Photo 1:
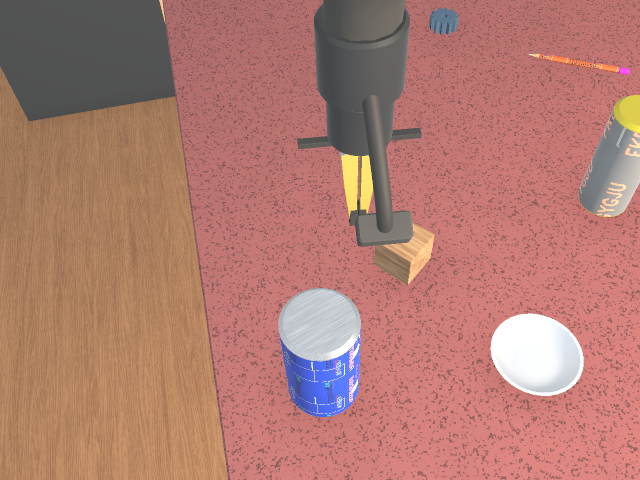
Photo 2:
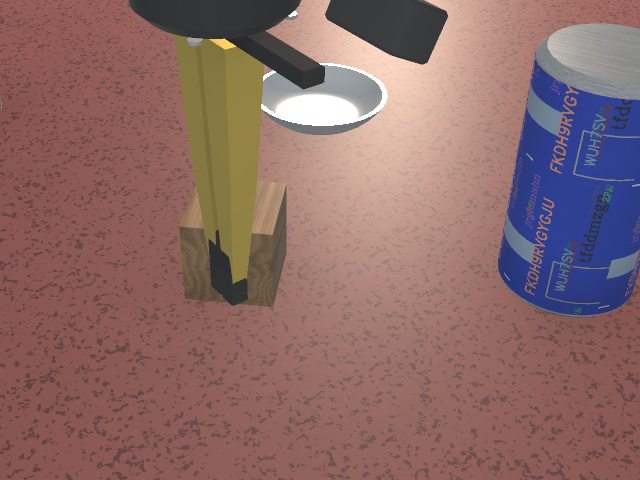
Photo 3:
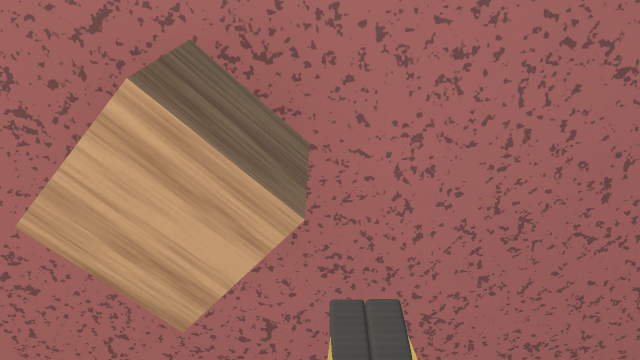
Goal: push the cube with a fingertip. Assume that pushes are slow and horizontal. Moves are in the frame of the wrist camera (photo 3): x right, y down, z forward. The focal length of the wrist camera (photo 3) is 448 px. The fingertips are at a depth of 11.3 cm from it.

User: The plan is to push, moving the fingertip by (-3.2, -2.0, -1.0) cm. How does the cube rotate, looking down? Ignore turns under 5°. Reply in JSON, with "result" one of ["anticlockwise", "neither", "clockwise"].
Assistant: {"result": "neither"}

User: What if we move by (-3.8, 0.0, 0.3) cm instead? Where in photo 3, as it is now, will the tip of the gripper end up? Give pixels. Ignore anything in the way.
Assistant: (217, 307)
